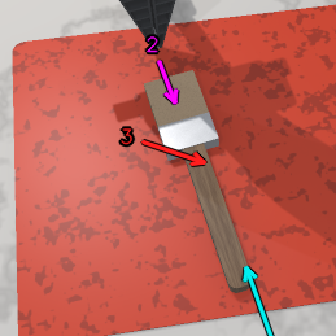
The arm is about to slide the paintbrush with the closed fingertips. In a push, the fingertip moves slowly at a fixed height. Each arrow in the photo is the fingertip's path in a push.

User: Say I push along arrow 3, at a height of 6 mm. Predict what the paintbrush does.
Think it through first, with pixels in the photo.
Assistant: The push goes from (143, 142) to (203, 162).
In the photo, it goes mostly right.
The center of mass is at (196, 156).
The push's line passes through the center of mass.
Pushing right, through the center of mass, slides it with almost no turn.
Answer: It slides along with almost no turn.
